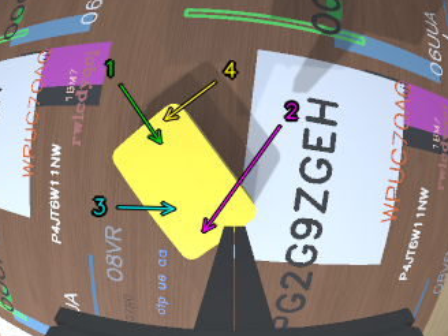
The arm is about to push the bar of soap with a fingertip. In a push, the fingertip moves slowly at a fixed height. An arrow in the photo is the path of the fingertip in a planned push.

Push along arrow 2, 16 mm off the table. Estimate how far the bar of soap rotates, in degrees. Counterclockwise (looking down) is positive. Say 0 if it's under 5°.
-41

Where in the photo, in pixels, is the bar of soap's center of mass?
(184, 181)

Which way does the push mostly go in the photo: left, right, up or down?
down

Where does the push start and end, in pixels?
From (279, 126) to (203, 231)
